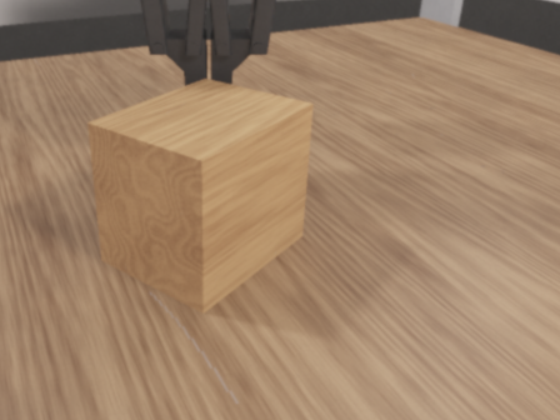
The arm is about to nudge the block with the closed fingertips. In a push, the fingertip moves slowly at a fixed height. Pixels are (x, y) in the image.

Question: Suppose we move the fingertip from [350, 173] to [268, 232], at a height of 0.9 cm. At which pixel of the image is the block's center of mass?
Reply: [204, 184]

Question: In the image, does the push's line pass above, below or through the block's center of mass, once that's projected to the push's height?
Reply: Below it

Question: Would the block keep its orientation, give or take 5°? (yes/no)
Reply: no
